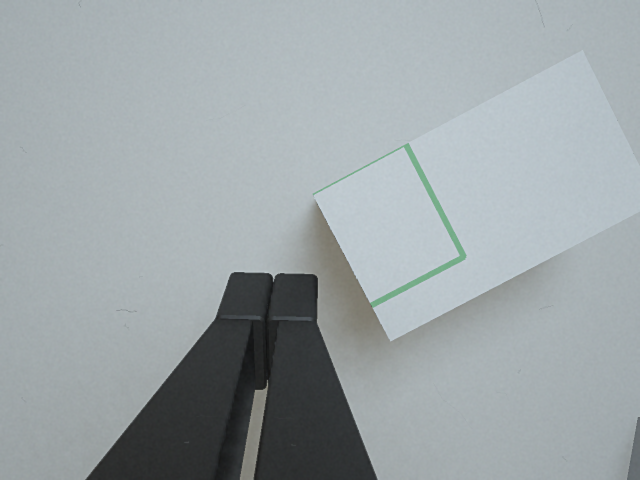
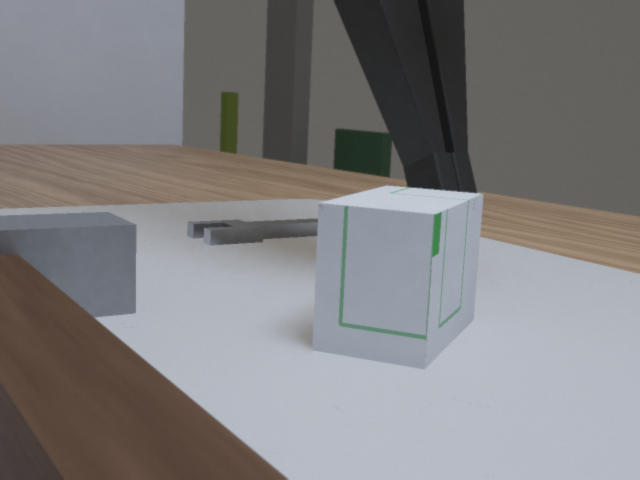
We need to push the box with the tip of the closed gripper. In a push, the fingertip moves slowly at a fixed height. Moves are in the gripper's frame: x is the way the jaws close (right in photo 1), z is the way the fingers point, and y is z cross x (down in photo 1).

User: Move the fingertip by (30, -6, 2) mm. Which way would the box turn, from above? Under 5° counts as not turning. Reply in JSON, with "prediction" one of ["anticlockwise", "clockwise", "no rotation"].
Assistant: {"prediction": "anticlockwise"}

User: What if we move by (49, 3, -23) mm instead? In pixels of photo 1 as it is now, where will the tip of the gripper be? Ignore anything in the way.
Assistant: (517, 393)

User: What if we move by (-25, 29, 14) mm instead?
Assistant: (190, 364)

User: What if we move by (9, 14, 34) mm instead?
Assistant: (315, 284)

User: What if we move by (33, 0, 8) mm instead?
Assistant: (413, 294)

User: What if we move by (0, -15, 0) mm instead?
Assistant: (273, 249)

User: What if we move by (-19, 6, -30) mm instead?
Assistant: (157, 425)
